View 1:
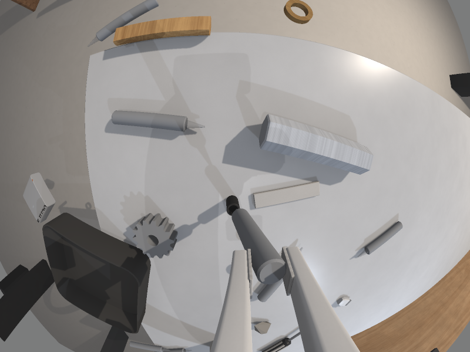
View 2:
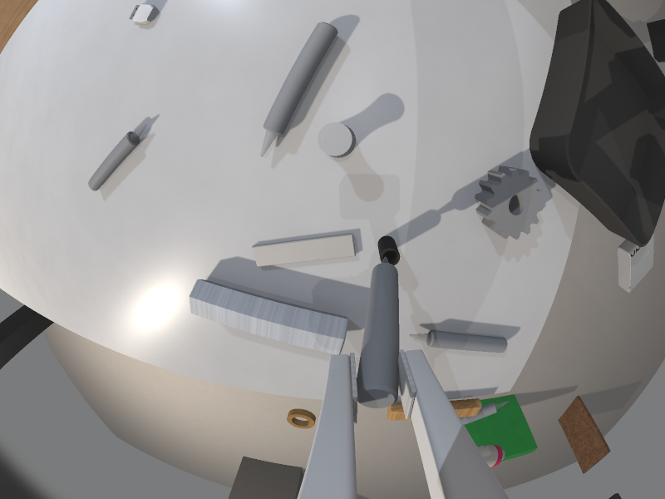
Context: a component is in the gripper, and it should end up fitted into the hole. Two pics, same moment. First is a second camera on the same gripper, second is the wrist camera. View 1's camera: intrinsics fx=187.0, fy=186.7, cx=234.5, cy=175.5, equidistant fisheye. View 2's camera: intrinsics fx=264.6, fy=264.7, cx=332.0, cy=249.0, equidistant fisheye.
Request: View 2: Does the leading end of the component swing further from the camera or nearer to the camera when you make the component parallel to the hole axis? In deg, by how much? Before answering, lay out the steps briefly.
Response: Leading end at [385, 257]
50 mm back along its center line: [382, 313]
If it were straight, that would be at [395, 305]
The difference has a component of 5.9 px further from the camera
At about 1.93 px/mm, that's 5.9 / 1.93 = 3.1 mm
Its back end leans asin(3.1 / 50) = 4° that way, so its leading end points nearer to the camera
Final answer: further, 4°
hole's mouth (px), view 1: [233, 210]
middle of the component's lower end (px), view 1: [236, 209]
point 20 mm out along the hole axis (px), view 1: [234, 220]
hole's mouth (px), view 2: [390, 257]
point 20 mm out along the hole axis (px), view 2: [394, 272]
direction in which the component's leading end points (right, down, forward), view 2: [0.19, -0.44, 0.87]
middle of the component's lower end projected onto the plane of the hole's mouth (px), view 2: [385, 257]
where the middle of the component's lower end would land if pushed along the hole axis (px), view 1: [236, 209]
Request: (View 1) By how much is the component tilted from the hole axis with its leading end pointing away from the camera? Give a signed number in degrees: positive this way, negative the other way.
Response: +5
